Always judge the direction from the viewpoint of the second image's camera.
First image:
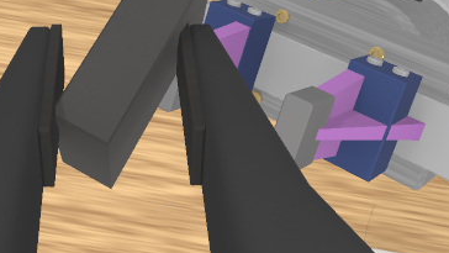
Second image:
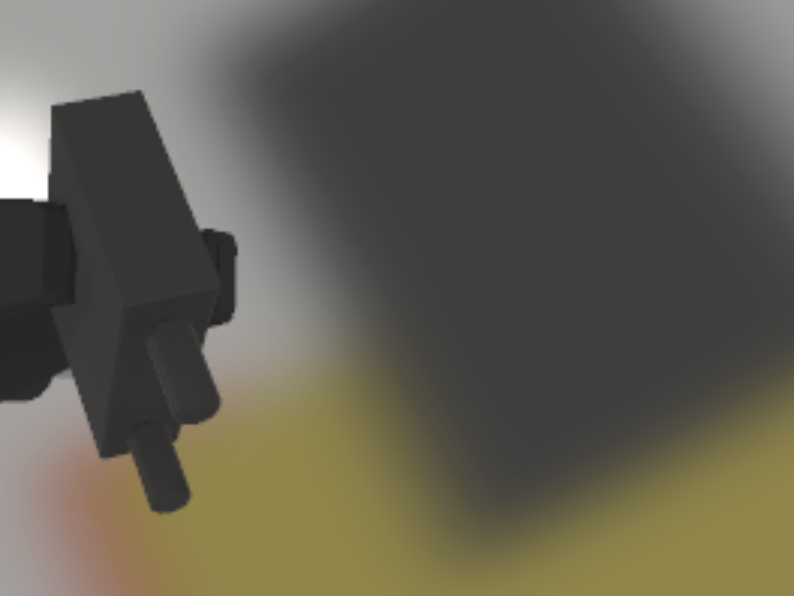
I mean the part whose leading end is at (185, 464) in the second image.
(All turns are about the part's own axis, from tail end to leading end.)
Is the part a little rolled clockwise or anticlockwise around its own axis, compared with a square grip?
anticlockwise

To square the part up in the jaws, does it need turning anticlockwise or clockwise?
clockwise
